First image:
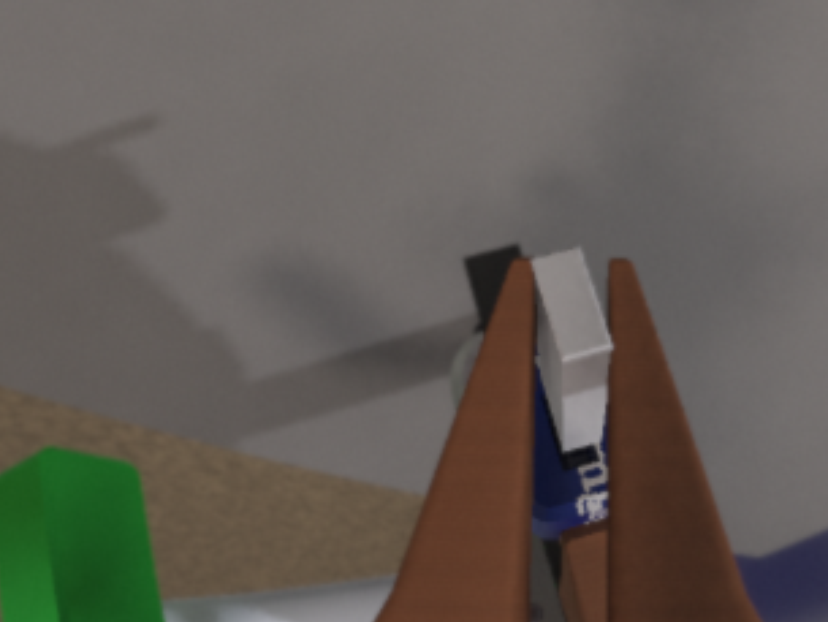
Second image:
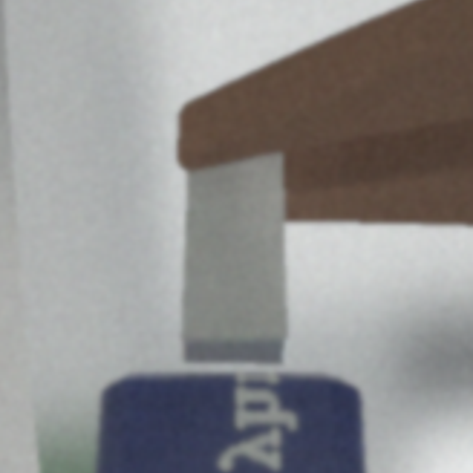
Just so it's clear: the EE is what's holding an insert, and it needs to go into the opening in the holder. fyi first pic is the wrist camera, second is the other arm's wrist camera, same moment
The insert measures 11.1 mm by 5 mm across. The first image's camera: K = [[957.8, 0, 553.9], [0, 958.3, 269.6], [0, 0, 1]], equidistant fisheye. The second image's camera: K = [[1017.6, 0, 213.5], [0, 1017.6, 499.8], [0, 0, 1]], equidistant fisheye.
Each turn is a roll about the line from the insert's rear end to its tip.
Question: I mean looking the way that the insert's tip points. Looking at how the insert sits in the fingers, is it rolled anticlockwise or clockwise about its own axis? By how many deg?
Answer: 17° anticlockwise
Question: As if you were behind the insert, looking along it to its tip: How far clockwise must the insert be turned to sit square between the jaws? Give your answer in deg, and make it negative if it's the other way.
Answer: +17
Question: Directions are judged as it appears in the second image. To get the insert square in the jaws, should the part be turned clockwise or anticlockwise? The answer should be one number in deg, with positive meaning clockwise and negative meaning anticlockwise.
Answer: -17
